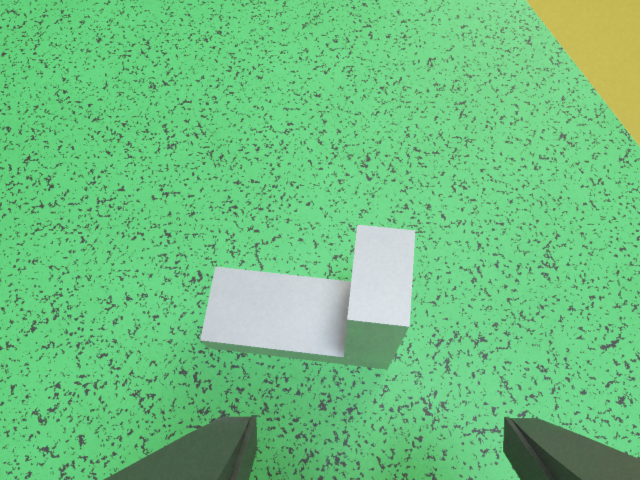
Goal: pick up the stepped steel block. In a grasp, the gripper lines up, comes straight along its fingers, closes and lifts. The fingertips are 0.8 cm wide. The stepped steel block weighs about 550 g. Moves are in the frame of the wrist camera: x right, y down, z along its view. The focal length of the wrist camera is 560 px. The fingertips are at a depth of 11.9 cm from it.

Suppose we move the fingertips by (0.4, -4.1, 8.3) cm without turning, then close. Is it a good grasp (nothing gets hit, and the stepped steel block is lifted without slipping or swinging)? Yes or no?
Yes

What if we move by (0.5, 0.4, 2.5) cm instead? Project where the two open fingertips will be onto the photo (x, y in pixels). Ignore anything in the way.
(288, 414) and (493, 415)

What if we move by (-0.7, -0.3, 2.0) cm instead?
(239, 392) and (450, 393)

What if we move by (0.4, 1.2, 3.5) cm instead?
(284, 433) and (474, 434)
